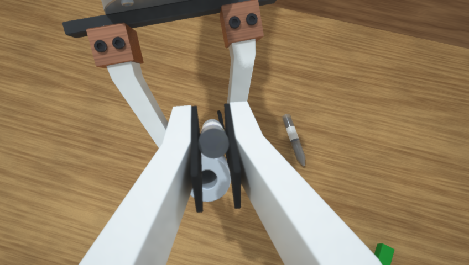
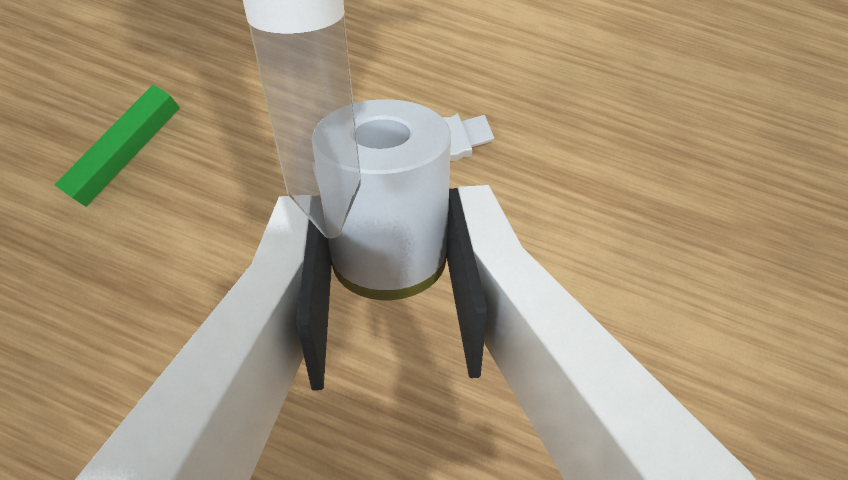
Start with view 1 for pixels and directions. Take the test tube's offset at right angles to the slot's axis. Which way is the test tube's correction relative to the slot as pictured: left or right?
Left
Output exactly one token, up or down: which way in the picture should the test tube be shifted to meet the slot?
down
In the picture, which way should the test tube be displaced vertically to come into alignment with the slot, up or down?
Down
